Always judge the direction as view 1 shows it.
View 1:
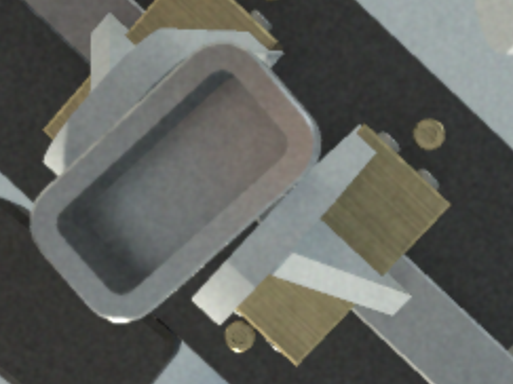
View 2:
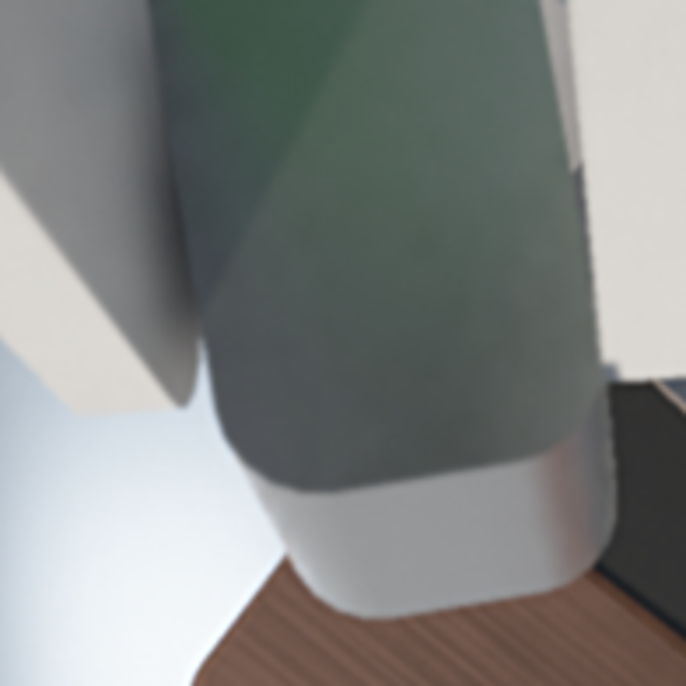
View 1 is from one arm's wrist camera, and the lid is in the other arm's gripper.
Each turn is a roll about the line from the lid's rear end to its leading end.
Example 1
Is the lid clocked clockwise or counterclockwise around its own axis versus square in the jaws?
clockwise
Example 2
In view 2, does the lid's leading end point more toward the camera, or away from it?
away
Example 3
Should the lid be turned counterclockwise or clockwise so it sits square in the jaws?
counterclockwise
